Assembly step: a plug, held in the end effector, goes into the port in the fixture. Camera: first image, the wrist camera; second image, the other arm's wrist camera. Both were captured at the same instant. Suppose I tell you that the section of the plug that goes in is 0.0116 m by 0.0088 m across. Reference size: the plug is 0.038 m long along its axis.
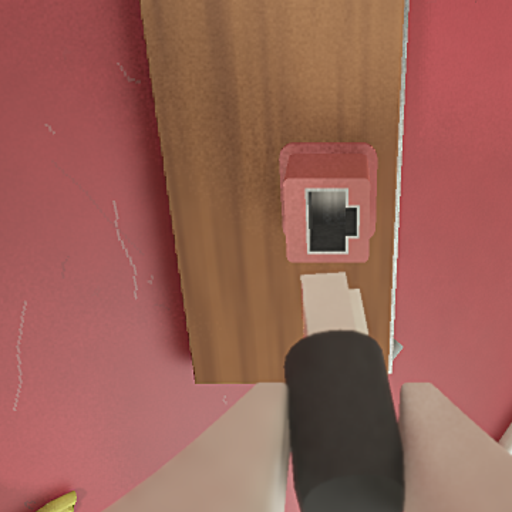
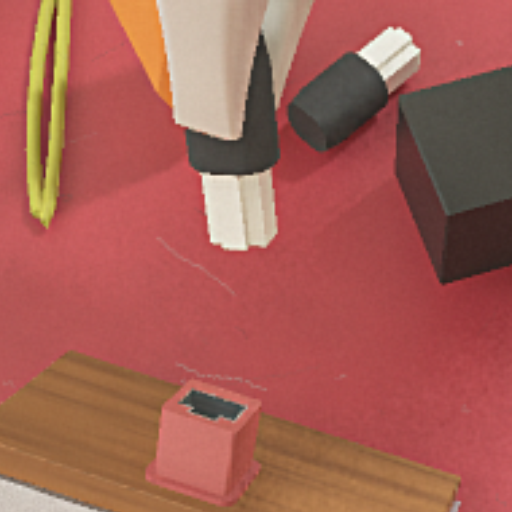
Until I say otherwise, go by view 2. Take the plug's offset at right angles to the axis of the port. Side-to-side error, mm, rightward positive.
2 mm
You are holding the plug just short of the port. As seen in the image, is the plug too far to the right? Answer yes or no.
Yes
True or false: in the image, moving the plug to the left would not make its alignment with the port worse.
True
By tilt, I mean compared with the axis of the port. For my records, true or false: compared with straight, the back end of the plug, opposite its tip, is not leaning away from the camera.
True
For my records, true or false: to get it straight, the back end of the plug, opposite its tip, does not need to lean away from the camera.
False
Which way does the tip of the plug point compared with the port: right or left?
Right
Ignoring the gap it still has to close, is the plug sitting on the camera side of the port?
Yes
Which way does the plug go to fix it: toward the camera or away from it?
Away from the camera, 1 mm.
